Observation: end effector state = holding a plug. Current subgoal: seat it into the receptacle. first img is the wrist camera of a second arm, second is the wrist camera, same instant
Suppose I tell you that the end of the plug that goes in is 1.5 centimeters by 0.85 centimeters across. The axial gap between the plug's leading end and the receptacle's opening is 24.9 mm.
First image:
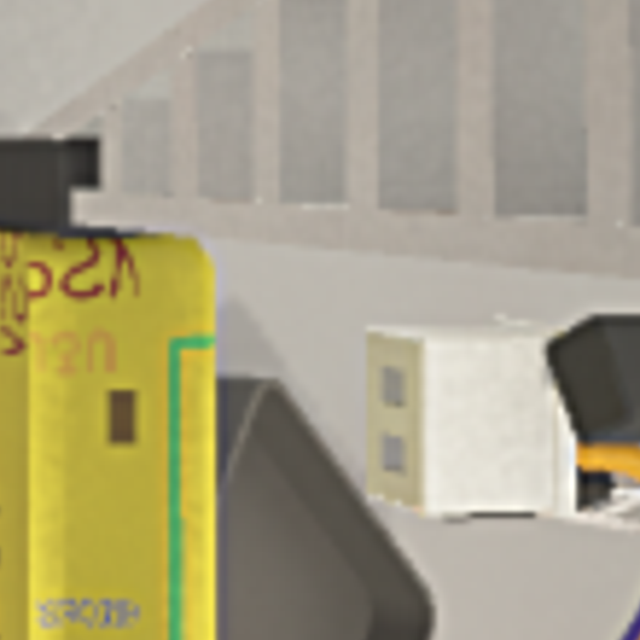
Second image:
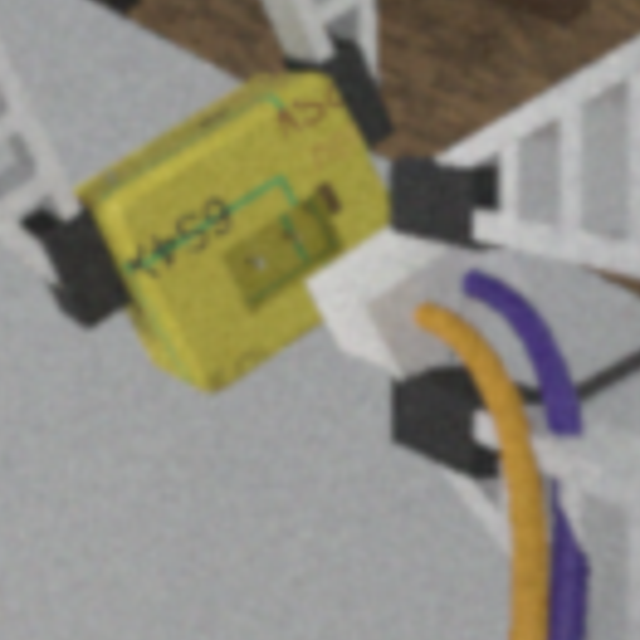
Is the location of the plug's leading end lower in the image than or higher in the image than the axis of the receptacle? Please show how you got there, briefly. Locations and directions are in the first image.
Leading end at (393, 420), receptacle at (122, 414)
Gap along the axis ≈ 24.9 mm
Pushed straight in, it lands at (127, 427)
Its miss has a component of 12.6 px down in the image
Scale that way ≈ 11.71 px/mm
Offset = 12.6 / 11.71 = 1.1 mm
Final answer: lower
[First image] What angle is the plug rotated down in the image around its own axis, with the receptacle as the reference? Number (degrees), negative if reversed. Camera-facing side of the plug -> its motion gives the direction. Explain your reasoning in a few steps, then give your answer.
Across its leading end, its midline runs from (392, 335) to (393, 505)
Matched to the receptacle, that would run from (392, 335) to (393, 505)
So it's rolled about 0°
Final answer: 0
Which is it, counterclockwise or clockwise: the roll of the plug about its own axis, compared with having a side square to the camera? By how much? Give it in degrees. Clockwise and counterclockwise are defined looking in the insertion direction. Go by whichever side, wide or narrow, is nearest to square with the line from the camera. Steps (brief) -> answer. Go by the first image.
Across its leading end, its midline runs from (392, 335) to (393, 505)
Square to the camera, that would run from (383, 335) to (403, 506)
So it's rolled about 10° counterclockwise
Final answer: counterclockwise, 10°
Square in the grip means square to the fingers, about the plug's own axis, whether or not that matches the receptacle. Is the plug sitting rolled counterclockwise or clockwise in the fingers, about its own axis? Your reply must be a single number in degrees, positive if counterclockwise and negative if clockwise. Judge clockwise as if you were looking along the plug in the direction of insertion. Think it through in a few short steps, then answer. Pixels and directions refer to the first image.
Across its leading end, its midline runs from (392, 335) to (393, 505)
Square in the fingers, that would run from (368, 341) to (419, 503)
So it's rolled about 29° counterclockwise
Final answer: 29
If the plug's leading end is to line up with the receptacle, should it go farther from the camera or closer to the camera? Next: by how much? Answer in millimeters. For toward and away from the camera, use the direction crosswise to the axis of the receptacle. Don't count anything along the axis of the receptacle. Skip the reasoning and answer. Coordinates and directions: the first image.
farther, 0.7 mm
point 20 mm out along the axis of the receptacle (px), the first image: (335, 409)
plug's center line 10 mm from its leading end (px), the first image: (496, 417)
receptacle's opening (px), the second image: (284, 252)
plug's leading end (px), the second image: (376, 278)
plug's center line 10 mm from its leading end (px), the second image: (426, 293)
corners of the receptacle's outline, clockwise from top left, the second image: (219, 254), (318, 190), (348, 250), (251, 315)
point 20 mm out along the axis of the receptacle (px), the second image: (364, 274)
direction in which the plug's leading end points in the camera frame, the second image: [-0.29, 0.00, 0.96]
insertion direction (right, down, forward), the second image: [-0.28, 0.00, 0.96]
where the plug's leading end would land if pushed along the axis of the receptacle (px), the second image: (275, 250)
